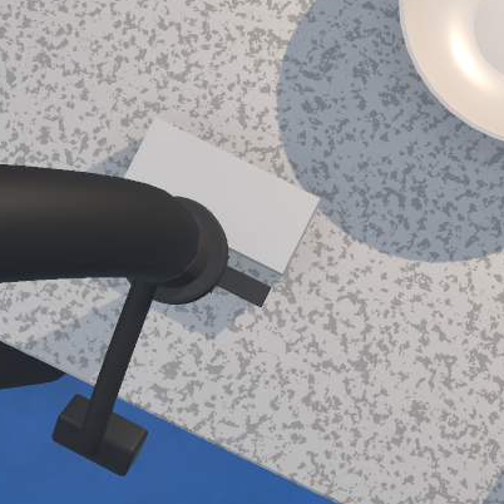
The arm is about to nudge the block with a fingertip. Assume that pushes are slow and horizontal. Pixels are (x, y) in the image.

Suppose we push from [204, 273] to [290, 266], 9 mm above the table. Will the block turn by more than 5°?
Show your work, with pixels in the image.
In the image, it goes mostly right.
The center of mass is at [220, 198].
The push's line passes below the center of mass.
Pushing right, below the center of mass, turns it counterclockwise.
Answer: Yes
